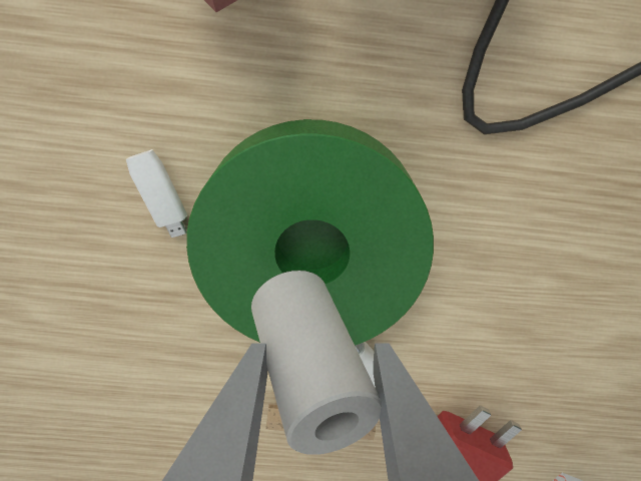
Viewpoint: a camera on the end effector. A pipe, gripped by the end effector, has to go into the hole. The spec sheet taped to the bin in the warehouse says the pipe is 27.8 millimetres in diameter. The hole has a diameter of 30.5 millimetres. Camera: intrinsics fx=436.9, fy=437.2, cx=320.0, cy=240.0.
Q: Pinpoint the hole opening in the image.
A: (312, 254)
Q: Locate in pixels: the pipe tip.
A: (290, 300)
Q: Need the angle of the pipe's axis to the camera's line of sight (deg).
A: 46.5 degrees
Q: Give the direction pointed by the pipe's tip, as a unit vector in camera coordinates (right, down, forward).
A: [-0.31, -0.58, 0.76]
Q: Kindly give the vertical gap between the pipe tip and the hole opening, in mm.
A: 25.2 mm
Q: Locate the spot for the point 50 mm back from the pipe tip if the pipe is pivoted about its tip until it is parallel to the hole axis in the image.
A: (277, 412)
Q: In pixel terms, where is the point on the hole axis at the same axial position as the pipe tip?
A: (311, 288)
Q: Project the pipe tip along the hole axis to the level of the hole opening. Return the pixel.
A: (293, 265)
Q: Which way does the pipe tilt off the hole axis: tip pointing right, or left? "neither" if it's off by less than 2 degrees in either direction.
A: left
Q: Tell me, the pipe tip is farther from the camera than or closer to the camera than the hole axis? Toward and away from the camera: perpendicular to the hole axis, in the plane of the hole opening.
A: farther
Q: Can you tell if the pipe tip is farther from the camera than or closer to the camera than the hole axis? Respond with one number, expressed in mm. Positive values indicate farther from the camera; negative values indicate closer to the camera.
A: +6.0
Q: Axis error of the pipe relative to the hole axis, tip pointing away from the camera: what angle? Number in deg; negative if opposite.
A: -9.3
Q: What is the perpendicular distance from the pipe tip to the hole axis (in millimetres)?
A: 9.4 mm
